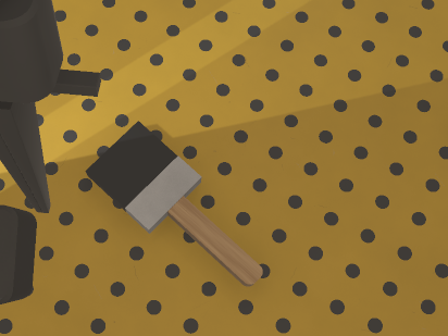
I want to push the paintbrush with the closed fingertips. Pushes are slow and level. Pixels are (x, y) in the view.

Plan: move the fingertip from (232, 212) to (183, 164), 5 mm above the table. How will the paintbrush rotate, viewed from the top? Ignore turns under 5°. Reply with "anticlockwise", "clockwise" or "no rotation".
anticlockwise
